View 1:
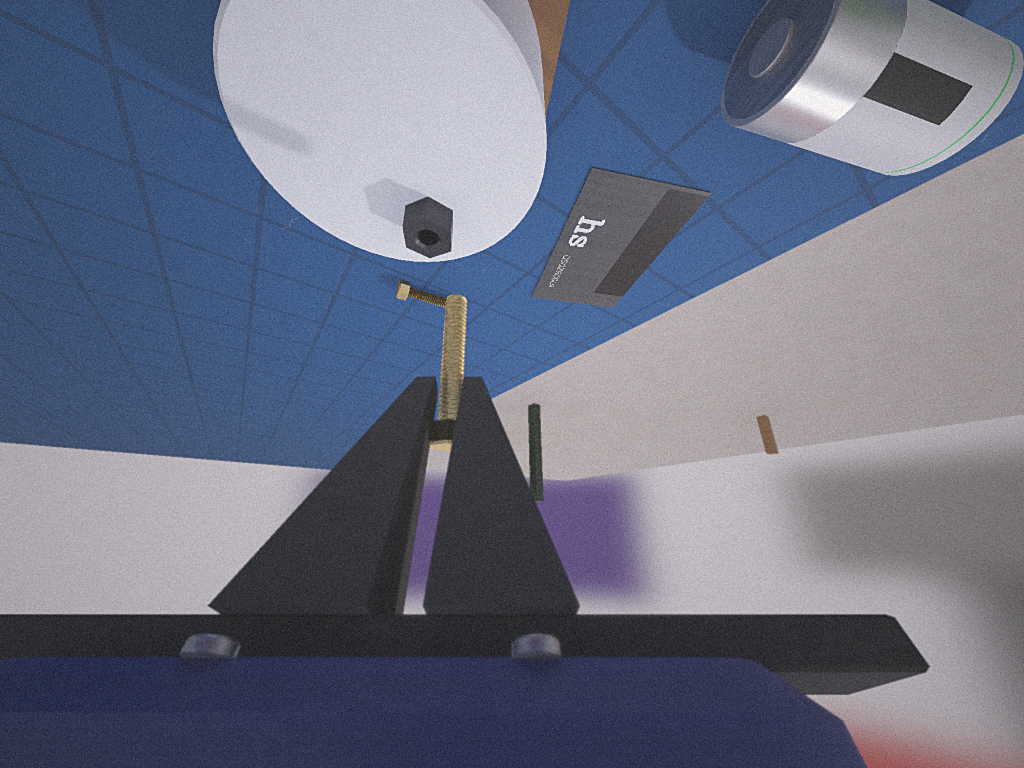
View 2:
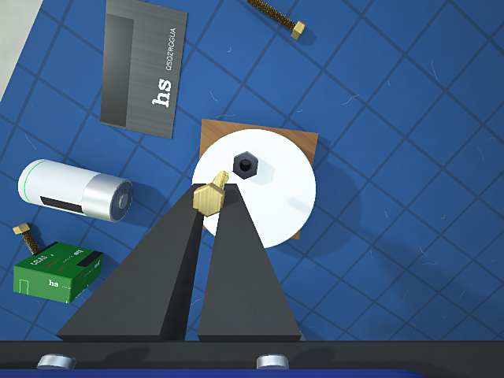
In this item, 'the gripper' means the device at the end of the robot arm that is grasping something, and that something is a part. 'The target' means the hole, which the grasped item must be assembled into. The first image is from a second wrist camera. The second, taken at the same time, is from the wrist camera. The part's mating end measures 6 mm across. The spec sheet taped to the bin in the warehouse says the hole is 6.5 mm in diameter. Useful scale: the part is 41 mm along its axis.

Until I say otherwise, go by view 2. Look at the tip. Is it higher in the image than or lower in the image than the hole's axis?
lower
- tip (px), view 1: (456, 300)
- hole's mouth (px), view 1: (427, 240)
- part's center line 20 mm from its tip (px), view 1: (452, 365)
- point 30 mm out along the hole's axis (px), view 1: (418, 324)
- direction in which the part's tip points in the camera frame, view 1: [0.00, -0.93, 0.37]
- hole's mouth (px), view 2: (245, 166)
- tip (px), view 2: (223, 176)
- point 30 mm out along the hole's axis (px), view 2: (243, 176)
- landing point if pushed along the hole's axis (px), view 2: (227, 168)
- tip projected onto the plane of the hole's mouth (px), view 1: (460, 236)
